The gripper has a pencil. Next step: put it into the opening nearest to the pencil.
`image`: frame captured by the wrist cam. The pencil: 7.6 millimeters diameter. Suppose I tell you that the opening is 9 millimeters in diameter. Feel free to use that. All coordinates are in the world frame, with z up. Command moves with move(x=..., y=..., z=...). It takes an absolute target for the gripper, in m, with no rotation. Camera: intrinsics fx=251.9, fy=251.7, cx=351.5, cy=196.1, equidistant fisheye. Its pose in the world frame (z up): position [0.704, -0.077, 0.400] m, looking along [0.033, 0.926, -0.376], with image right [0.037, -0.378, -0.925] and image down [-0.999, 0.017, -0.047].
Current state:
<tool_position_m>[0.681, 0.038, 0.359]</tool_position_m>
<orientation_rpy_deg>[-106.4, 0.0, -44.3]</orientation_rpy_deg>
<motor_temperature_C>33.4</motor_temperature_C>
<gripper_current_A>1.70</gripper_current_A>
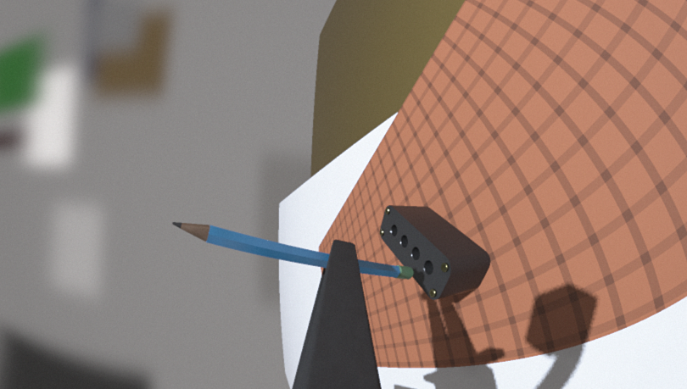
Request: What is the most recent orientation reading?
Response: [-106.4, 0.0, -44.3]
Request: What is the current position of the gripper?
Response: [0.681, 0.038, 0.359]
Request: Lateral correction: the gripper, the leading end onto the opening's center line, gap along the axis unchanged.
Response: move(x=0.683, y=0.037, z=0.359)
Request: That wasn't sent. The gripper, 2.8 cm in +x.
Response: move(x=0.709, y=0.038, z=0.359)
